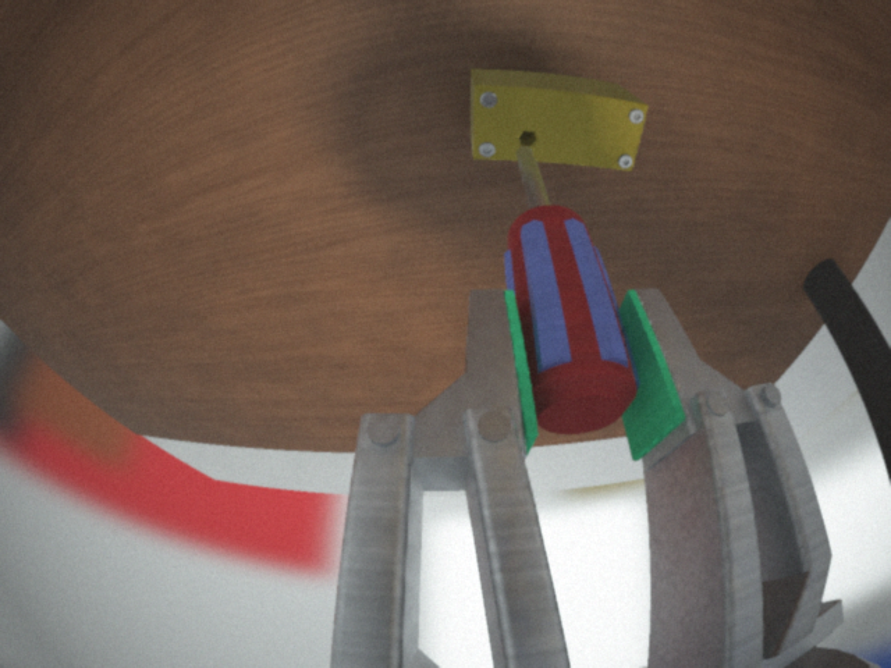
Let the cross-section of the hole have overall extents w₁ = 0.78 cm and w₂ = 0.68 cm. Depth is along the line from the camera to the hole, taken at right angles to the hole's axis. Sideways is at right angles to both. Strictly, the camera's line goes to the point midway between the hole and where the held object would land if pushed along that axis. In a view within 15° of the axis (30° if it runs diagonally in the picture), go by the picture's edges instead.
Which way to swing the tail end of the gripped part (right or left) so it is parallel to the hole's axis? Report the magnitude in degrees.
Right, 2°
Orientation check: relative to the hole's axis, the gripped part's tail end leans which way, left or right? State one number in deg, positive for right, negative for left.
-2
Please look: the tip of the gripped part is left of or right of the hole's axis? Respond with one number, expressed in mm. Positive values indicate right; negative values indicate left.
-3.5
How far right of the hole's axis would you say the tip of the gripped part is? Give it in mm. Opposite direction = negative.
-3.5
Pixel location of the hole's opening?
(527, 139)
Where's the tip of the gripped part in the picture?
(524, 152)
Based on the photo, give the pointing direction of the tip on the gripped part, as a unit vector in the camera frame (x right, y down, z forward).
[0.06, -0.78, 0.62]
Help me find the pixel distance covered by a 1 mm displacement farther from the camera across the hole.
2.2
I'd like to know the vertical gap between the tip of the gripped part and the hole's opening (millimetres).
10.1 mm
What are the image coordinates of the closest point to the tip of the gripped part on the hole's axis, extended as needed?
(532, 148)
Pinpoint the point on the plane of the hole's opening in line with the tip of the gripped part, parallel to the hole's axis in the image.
(520, 143)
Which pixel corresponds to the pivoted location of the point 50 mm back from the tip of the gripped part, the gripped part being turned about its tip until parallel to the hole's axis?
(549, 222)
